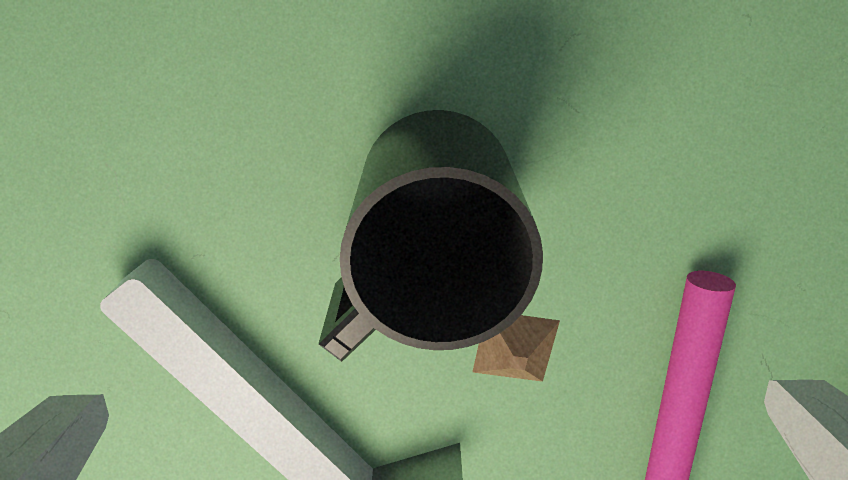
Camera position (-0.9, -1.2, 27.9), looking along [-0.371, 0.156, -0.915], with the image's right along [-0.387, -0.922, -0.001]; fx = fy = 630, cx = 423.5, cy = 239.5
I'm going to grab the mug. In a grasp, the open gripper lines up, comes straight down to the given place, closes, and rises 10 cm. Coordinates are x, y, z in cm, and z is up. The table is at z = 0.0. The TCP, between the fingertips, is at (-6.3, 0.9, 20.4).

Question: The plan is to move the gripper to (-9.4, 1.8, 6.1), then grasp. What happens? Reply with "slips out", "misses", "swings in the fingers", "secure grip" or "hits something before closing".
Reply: secure grip
